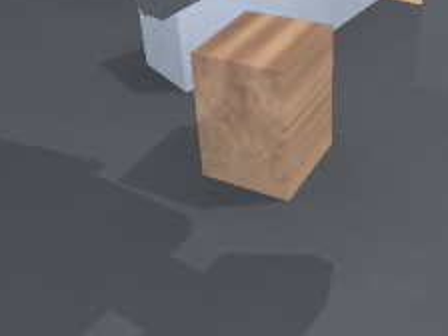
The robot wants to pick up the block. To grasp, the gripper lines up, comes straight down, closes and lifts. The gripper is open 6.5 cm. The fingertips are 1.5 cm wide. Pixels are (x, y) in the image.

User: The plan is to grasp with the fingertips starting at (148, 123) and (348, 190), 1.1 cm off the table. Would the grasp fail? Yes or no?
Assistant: No
